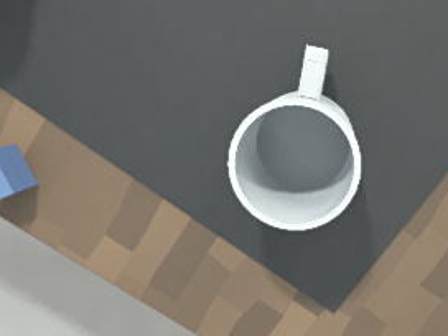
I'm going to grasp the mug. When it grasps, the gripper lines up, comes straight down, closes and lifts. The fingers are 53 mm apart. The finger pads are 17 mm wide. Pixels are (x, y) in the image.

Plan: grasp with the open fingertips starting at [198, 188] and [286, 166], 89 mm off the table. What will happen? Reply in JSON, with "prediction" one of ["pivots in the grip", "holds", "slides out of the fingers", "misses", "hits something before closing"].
{"prediction": "holds"}
